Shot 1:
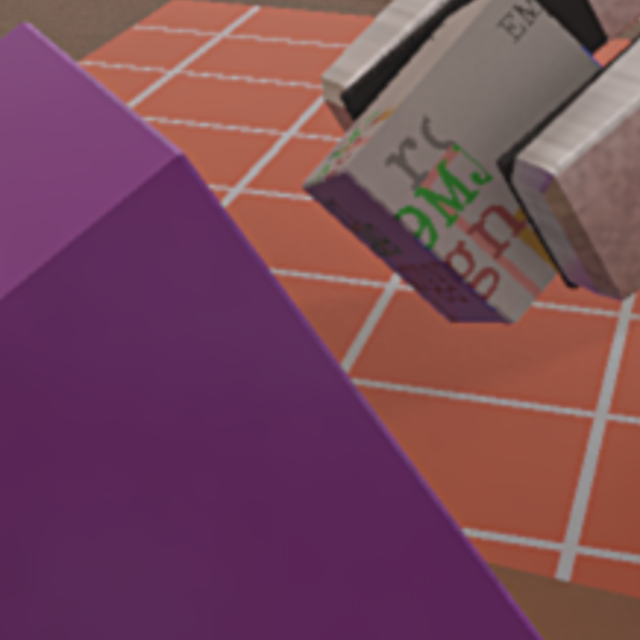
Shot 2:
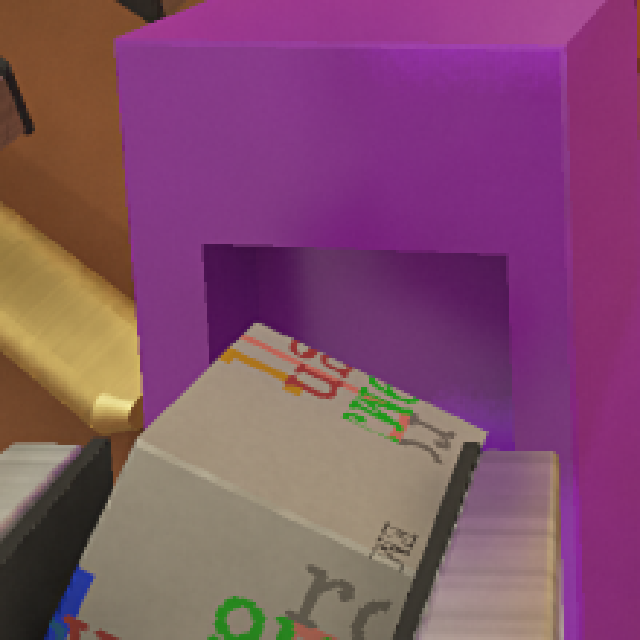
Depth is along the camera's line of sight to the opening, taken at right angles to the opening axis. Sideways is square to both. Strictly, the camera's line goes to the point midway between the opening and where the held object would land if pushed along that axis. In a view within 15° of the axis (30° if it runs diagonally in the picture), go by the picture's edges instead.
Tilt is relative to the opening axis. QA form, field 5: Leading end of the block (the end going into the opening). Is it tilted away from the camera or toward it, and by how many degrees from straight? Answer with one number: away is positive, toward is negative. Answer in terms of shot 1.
-2°
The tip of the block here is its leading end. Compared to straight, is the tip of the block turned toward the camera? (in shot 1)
Yes
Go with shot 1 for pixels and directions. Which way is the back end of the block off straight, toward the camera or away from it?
Away from the camera, by 2°.
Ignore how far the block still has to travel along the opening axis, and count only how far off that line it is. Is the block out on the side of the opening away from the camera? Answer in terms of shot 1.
Yes
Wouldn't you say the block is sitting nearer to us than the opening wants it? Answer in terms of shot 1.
No
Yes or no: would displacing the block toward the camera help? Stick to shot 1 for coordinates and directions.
Yes
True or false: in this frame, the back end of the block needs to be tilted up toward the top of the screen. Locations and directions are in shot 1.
False
